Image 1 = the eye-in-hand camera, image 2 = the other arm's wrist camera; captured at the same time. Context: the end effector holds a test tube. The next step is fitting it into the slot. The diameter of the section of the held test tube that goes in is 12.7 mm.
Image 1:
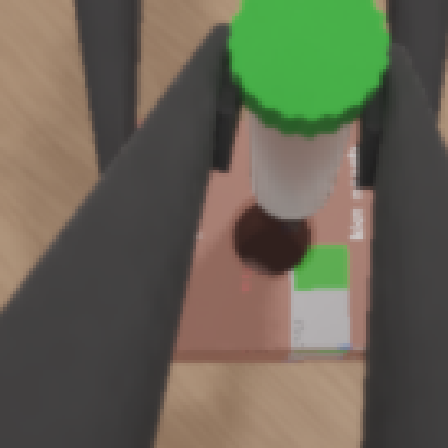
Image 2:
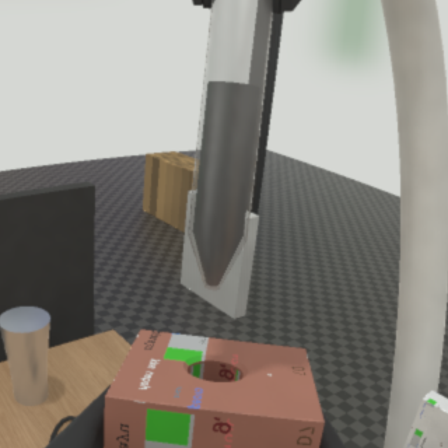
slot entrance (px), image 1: [272, 236]
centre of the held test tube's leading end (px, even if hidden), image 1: [290, 192]
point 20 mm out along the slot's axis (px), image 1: [273, 217]
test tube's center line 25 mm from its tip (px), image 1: [294, 158]
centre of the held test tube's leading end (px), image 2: [212, 288]
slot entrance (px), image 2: [215, 367]
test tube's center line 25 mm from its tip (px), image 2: [224, 173]
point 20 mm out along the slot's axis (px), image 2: [225, 286]
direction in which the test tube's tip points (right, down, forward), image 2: [-0.10, 0.95, 0.30]
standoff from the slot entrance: 20.4 mm
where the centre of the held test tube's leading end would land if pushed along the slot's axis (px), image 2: [202, 373]
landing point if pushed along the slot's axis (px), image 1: [287, 214]

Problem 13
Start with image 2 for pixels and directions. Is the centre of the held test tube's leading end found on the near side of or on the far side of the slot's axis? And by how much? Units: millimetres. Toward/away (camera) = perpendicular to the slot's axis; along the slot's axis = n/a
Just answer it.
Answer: 3.9 mm to the near side

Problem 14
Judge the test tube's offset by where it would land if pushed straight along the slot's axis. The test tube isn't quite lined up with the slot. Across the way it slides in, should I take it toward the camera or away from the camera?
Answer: away

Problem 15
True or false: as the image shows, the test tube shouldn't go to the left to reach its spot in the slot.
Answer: True

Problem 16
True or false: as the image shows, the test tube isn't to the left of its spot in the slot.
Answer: False

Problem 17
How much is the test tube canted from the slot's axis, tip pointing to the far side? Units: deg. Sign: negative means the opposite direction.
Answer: 0.0

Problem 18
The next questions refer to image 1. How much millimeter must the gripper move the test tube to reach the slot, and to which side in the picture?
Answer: 2.7 mm to the left

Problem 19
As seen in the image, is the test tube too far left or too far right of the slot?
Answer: Too far right
